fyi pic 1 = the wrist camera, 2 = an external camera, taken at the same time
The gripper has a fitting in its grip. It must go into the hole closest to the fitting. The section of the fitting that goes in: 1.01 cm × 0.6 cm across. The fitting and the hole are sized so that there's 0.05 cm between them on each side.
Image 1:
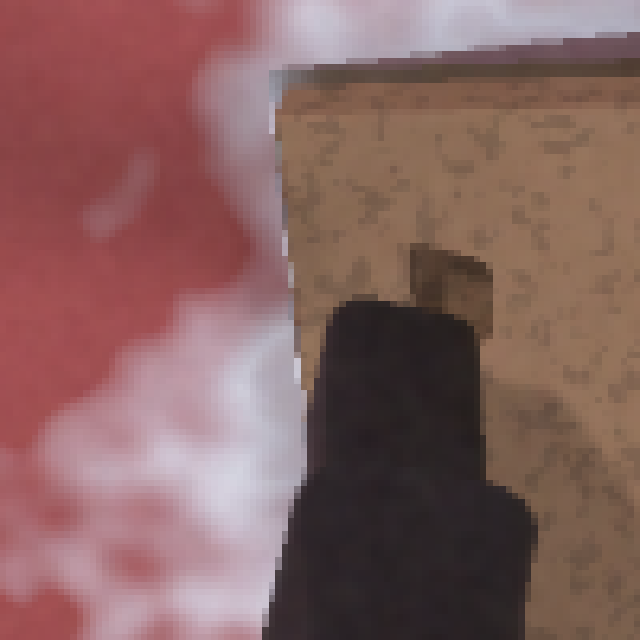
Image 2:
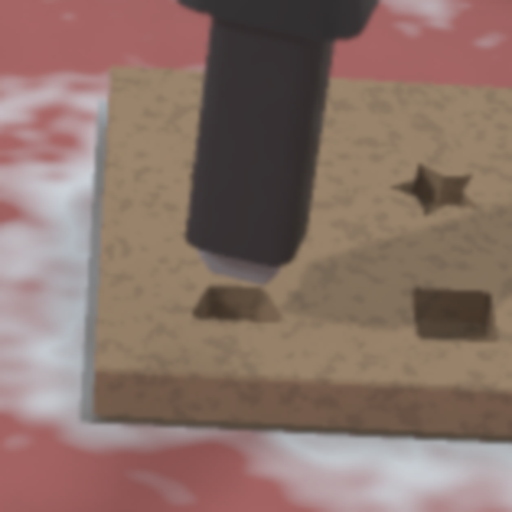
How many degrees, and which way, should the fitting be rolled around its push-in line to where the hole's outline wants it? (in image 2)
16.6° counterclockwise.
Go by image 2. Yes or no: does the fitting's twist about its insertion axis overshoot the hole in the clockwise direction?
Yes
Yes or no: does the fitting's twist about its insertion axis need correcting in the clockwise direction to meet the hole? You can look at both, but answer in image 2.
No
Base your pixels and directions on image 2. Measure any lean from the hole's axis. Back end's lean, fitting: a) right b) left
a
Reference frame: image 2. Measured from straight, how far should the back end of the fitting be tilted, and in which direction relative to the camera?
6.1°, toward the camera
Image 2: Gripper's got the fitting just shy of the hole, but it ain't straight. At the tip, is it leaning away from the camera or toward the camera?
Toward
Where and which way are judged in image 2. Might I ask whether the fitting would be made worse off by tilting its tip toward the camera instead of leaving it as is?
Yes
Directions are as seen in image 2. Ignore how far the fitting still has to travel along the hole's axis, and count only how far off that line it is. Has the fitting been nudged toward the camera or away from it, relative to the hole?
Toward it
